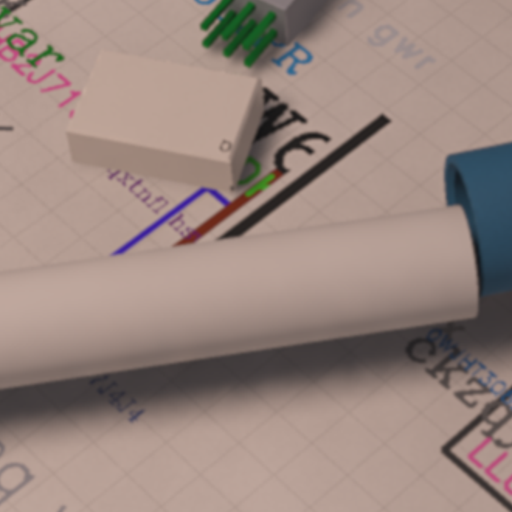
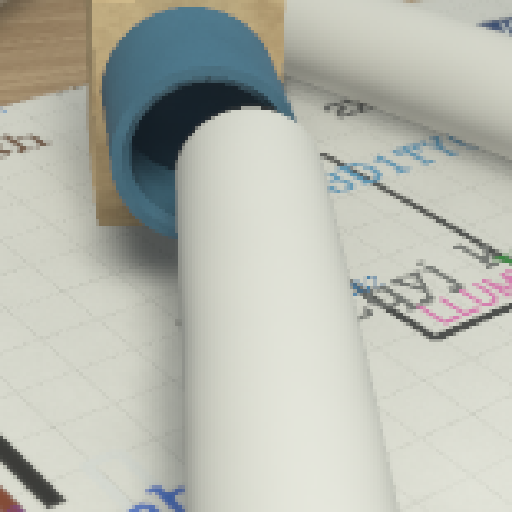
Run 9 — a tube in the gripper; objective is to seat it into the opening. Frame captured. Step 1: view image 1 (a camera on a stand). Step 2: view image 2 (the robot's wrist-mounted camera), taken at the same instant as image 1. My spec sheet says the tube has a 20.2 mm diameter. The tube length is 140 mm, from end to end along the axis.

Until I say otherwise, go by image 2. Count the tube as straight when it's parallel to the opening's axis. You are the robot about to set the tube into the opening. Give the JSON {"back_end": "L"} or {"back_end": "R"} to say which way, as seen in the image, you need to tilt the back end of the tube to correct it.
{"back_end": "R"}
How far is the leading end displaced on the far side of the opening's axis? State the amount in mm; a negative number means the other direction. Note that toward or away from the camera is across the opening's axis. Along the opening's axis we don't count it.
4.1
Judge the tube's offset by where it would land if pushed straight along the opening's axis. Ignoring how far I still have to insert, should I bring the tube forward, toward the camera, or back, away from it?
I should bring it forward.
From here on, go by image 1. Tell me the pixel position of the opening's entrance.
[463, 226]
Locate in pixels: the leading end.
[466, 261]
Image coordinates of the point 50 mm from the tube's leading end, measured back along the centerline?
[187, 302]
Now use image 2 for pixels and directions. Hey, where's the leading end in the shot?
[249, 176]
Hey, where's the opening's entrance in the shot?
[207, 157]
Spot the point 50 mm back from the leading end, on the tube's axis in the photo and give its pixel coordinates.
[276, 389]
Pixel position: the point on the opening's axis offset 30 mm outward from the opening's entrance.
[235, 267]
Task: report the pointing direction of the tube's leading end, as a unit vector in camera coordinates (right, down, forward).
[0.09, -0.56, 0.82]
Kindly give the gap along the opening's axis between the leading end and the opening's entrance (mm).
0.9 mm
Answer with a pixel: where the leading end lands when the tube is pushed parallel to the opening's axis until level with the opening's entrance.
[248, 173]
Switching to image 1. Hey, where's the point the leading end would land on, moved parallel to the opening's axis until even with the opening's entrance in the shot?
[471, 260]
